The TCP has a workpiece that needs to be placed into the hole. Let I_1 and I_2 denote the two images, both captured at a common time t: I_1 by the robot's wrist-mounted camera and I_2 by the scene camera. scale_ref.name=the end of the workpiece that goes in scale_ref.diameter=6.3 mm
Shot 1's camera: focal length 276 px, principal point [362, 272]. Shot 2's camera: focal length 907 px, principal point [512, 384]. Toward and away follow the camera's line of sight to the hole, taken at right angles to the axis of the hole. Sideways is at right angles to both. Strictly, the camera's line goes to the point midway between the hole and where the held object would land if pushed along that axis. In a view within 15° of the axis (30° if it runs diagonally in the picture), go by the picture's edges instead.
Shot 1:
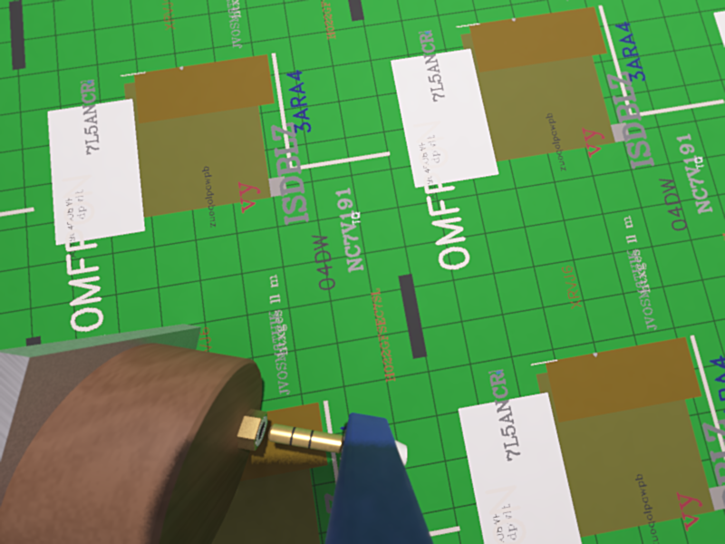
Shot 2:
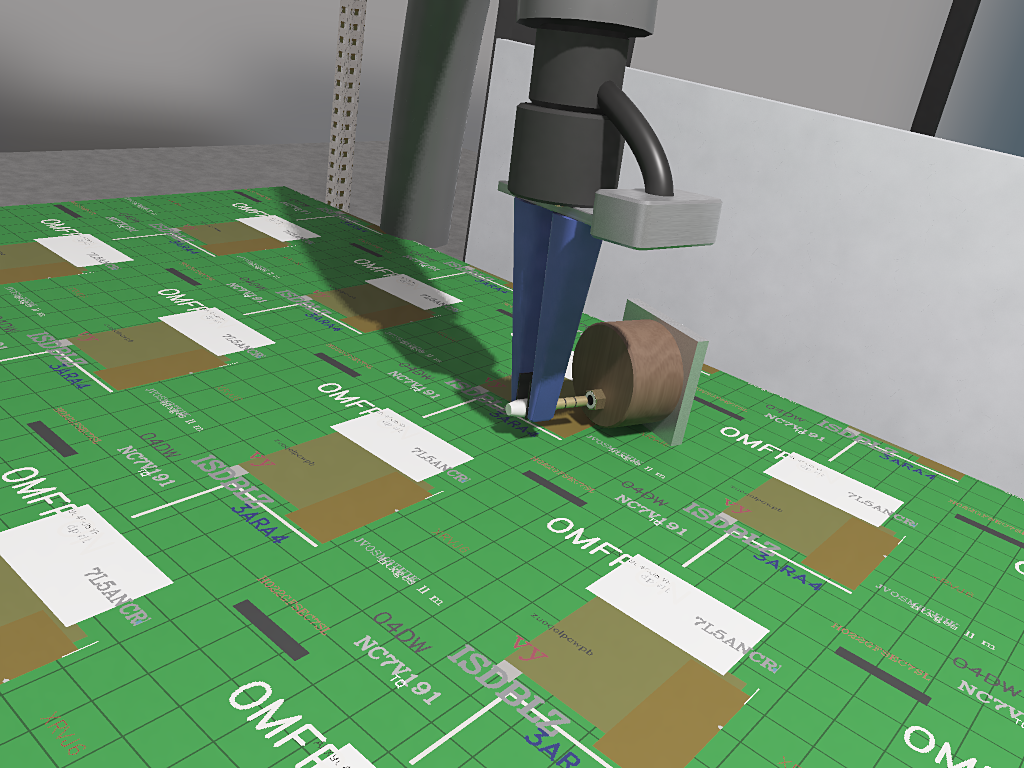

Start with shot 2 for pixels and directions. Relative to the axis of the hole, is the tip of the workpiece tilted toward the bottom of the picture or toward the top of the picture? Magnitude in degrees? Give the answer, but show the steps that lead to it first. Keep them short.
Tip at [585, 400]
50 mm back along its center line: [516, 408]
If it were straight, that would be at [516, 408]
The difference has a component of 0.0 px toward the bottom of the picture
At about 1.7 px/mm, that's 0.0 / 1.7 = 0.0 mm
Its back end leans asin(0.0 / 50) = 0° that way
=> 0 deg
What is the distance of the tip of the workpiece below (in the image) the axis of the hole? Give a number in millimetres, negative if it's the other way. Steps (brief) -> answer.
Tip at [585, 400], hole at [590, 400]
Gap along the axis ≈ 3.5 mm
Pushed straight in, it lands at [590, 400]
Its miss has a component of 0.0 px toward the bottom of the picture
Scale that way ≈ 1.61 px/mm
Offset = 0.0 / 1.61 = 0.0 mm
=> 0.0
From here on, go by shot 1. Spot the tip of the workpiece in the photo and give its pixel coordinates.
[270, 432]
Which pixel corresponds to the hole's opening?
[261, 430]
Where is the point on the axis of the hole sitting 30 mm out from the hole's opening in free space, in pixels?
[334, 443]
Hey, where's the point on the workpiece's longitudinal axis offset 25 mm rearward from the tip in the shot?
[330, 442]
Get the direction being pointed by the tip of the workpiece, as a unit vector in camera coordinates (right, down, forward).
[-0.99, -0.16, 0.01]
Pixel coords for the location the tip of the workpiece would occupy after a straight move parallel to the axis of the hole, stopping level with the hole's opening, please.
[261, 430]
